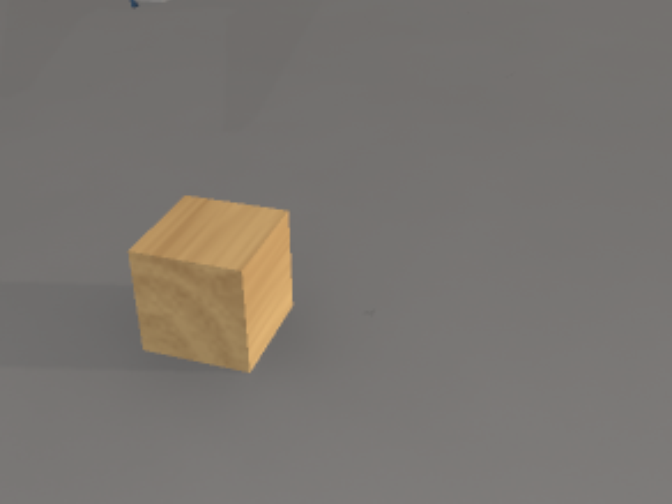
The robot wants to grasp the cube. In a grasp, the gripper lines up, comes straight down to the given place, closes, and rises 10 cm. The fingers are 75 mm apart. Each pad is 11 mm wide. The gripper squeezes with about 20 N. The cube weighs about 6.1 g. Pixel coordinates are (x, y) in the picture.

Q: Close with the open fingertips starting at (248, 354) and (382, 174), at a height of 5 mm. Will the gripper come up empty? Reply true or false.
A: true
